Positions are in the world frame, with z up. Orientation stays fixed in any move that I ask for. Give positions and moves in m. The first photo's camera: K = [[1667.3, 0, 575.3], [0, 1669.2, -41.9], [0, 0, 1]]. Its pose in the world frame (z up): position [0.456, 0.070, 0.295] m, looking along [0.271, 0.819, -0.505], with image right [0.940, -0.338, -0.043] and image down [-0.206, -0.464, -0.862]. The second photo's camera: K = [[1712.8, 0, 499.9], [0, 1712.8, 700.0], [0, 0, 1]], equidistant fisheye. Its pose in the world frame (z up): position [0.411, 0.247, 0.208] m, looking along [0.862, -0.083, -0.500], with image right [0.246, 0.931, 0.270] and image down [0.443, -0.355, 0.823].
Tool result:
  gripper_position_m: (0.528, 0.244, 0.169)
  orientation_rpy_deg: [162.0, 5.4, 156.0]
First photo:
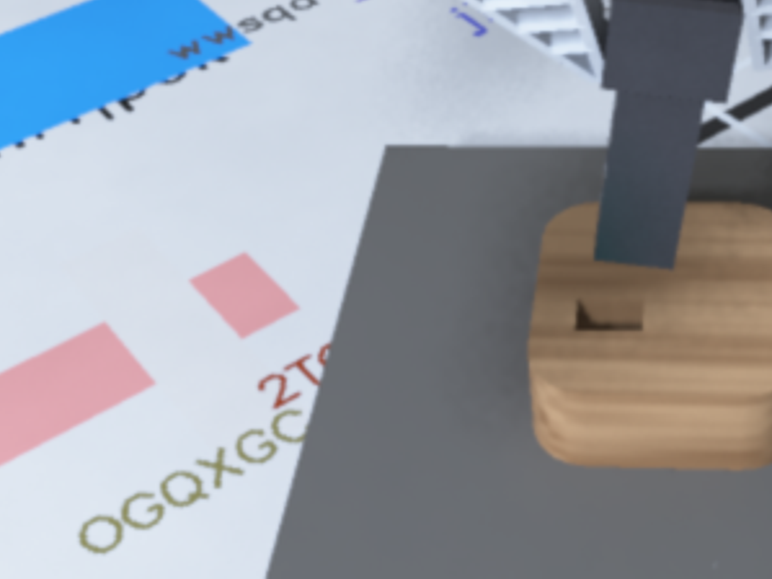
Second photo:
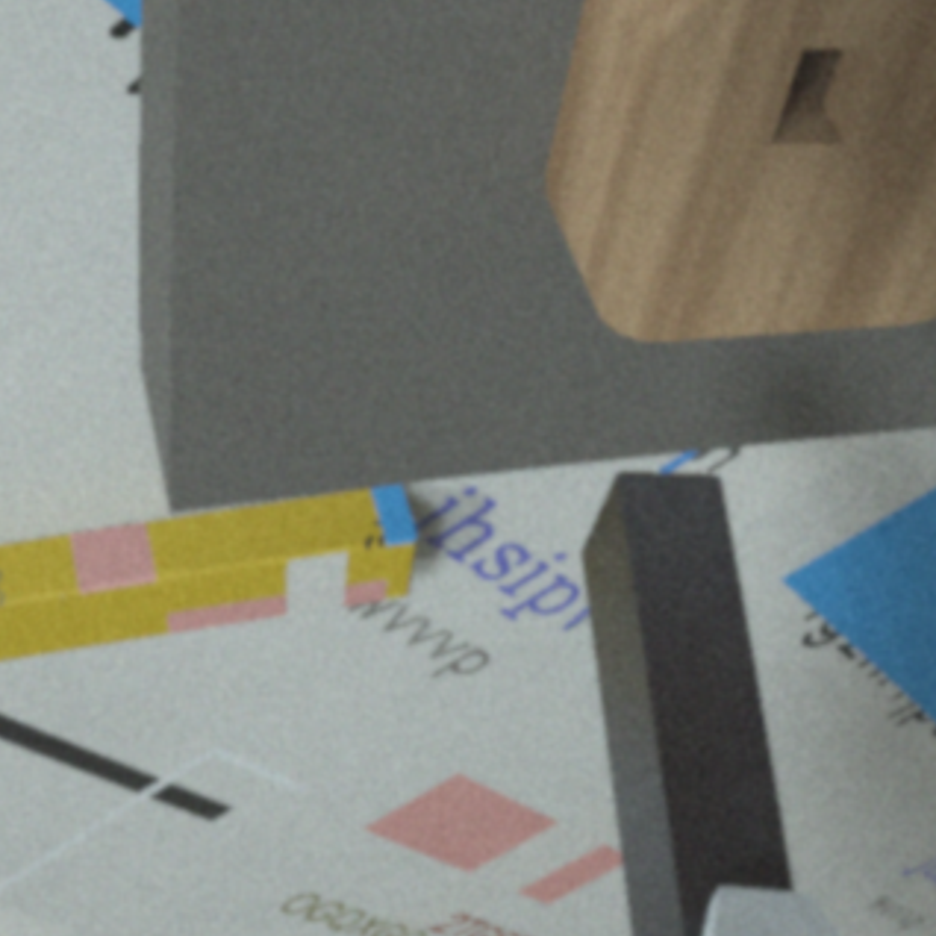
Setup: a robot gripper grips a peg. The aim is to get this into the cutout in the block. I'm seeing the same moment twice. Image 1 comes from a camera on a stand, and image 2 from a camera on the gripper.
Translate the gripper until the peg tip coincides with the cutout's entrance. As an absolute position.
(0.535, 0.277, 0.126)
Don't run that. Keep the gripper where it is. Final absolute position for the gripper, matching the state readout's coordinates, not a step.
(0.528, 0.244, 0.169)
